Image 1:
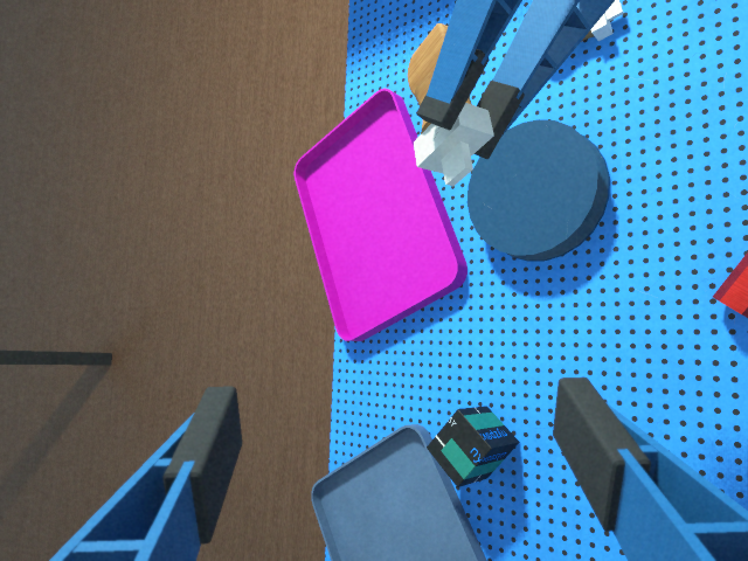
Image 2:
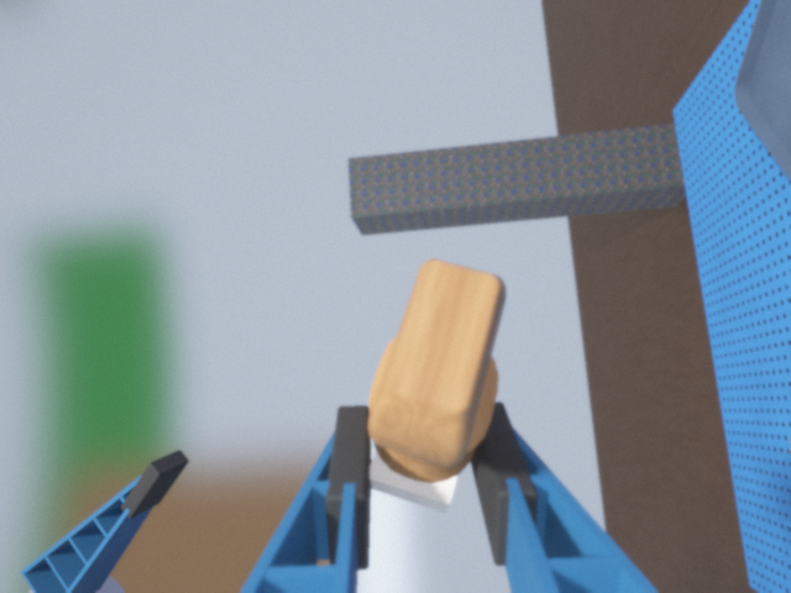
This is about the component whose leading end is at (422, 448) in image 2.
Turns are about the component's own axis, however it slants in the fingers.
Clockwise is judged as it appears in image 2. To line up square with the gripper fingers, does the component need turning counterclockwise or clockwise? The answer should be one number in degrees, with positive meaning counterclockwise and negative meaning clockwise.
19
